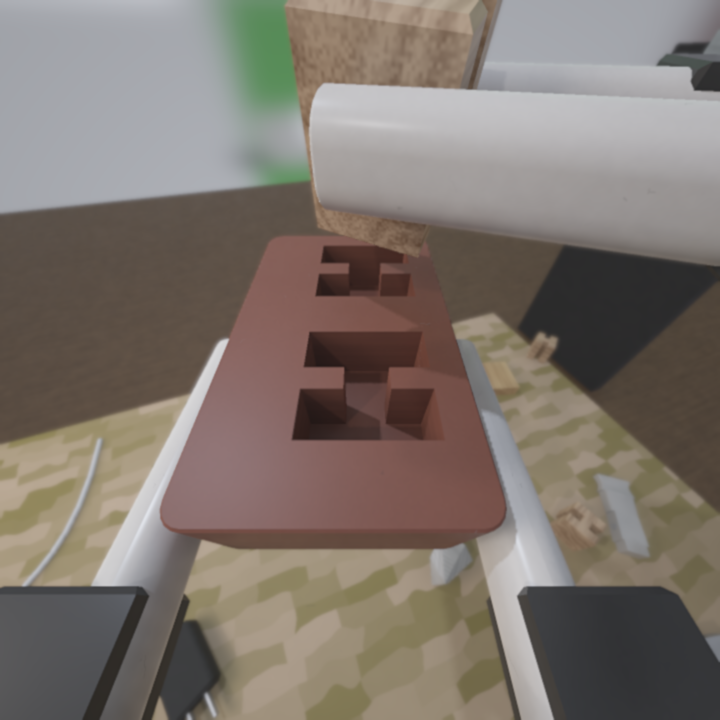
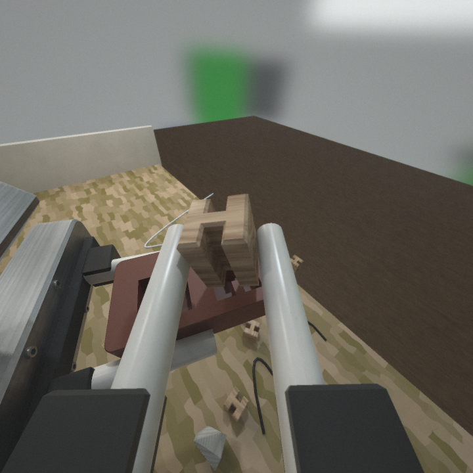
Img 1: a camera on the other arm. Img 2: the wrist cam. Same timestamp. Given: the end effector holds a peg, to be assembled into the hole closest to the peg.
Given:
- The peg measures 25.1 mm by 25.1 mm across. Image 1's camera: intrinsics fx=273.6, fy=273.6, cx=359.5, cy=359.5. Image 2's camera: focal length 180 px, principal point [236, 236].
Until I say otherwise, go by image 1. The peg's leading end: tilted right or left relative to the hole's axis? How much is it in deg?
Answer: left, 0.9 deg
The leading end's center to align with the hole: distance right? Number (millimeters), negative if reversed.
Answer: -4.9
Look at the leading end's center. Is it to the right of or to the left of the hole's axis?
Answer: right
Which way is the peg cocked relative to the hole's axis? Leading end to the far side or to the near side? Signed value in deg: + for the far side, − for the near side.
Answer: 12.8
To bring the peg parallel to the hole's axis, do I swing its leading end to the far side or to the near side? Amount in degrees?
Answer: near side, 12.8 deg
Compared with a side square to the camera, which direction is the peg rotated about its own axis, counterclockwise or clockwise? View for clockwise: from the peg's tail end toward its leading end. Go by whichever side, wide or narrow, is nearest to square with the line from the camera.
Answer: clockwise
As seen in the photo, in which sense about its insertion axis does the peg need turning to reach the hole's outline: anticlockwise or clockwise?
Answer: anticlockwise
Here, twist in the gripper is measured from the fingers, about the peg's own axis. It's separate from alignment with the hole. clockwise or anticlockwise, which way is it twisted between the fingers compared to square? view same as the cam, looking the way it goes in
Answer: clockwise
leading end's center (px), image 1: [384, 214]
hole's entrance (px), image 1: [364, 268]
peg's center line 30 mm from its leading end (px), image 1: [400, 39]
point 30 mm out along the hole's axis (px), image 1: [366, 145]
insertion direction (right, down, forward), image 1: [0.00, 0.63, 0.77]
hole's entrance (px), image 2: [233, 273]
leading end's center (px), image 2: [234, 264]
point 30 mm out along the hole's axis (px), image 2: [232, 239]
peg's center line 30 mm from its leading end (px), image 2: [218, 226]
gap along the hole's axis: 15.9 mm
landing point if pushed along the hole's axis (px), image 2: [234, 280]
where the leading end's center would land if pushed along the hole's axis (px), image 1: [381, 269]
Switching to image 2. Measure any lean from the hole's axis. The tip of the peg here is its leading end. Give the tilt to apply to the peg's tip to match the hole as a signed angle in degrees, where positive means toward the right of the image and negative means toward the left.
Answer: -12.1°
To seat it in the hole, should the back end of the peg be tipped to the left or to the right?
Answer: right
